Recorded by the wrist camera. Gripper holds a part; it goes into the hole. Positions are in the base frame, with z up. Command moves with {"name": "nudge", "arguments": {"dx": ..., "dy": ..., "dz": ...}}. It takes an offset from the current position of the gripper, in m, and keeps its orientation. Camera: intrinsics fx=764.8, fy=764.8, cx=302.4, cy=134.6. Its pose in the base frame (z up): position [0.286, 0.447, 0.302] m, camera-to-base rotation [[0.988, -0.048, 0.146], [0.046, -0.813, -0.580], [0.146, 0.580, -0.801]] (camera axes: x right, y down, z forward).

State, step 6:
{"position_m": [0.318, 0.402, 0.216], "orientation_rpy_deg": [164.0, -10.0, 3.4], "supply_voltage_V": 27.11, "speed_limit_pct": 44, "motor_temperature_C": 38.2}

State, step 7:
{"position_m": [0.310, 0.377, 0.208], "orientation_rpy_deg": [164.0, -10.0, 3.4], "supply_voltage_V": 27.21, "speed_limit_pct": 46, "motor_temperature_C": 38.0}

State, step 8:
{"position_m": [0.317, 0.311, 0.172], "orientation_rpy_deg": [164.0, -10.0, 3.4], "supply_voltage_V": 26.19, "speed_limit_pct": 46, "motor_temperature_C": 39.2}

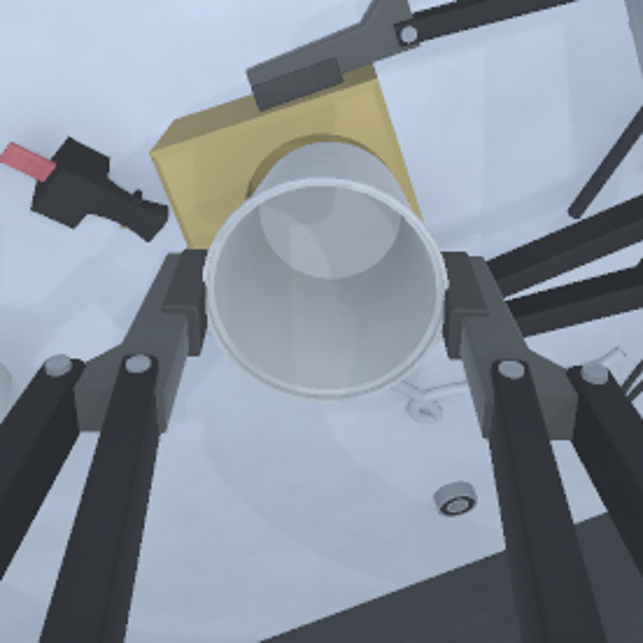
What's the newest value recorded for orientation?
[164.0, -10.0, 3.4]
